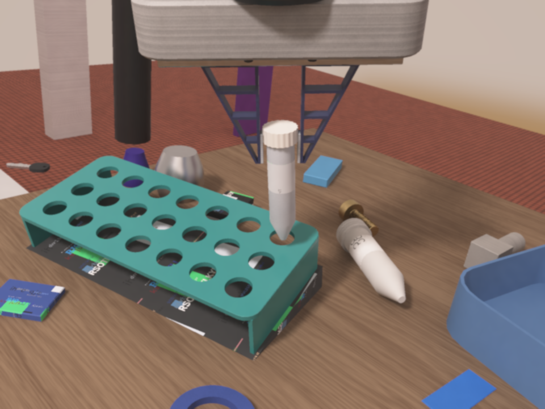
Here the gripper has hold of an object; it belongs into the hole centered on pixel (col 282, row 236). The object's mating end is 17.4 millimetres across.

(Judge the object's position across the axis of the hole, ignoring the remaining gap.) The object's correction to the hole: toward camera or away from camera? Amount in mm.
Away from camera, 11.3 mm.

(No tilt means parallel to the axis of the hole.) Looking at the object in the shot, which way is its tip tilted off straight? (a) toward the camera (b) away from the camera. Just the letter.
a
